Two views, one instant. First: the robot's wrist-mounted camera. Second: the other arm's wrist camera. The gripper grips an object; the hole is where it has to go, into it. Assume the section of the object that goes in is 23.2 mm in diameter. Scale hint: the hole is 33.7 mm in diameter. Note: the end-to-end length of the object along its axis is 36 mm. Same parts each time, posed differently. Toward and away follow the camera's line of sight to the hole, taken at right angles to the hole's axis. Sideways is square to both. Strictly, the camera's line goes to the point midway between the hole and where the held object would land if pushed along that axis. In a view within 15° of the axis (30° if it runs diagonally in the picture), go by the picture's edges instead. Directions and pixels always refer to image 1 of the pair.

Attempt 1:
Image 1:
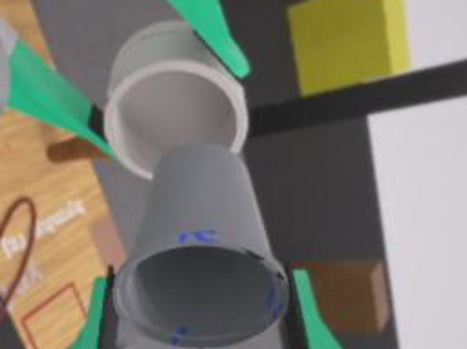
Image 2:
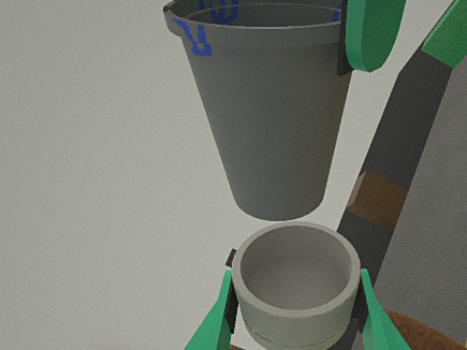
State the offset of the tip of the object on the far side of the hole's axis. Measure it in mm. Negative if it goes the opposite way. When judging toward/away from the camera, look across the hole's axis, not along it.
0.7
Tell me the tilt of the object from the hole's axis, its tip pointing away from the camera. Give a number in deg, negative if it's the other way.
1
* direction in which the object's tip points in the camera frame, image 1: [0.03, -0.71, 0.70]

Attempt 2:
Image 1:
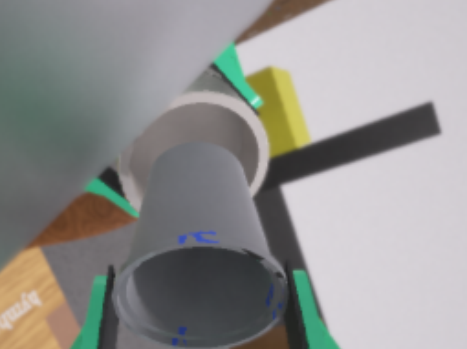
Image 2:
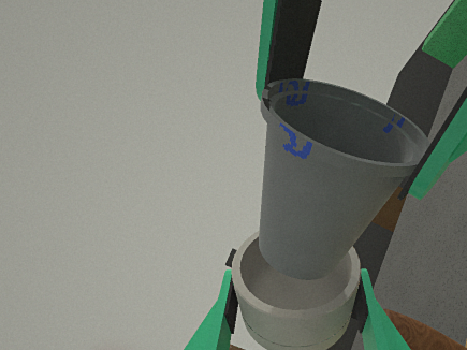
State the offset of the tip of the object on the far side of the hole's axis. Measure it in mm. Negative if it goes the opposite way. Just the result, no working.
-0.8
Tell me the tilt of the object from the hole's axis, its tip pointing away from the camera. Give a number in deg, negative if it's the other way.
-5
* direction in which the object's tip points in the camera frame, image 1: [0.01, -0.72, 0.69]

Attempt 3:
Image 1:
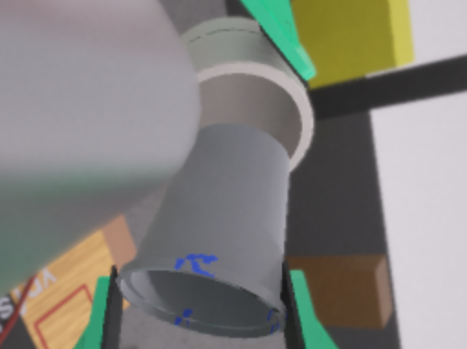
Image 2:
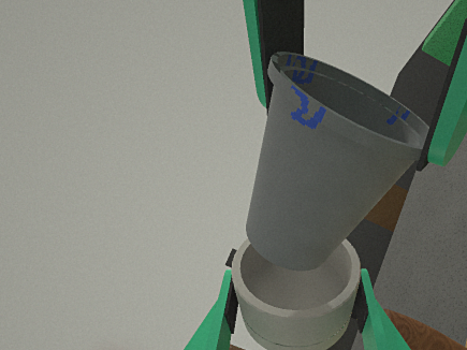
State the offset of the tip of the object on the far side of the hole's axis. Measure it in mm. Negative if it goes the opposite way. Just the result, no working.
-2.9
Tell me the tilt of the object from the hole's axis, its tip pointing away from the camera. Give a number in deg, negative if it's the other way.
-13
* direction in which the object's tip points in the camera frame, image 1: [0.26, -0.86, 0.43]
